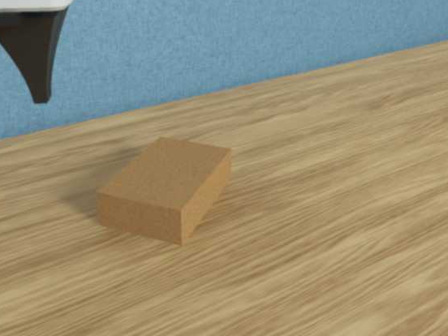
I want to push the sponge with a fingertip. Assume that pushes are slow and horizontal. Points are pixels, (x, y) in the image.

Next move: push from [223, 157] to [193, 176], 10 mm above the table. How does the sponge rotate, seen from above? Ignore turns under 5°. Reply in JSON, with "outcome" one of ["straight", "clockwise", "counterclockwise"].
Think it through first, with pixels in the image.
In the image, it goes mostly left.
The center of mass is at [169, 184]. Projected to the push's height, it's at [170, 189].
The push's line passes through the center of mass.
Pushing left, through the center of mass, slides it with almost no turn.
Answer: {"outcome": "straight"}
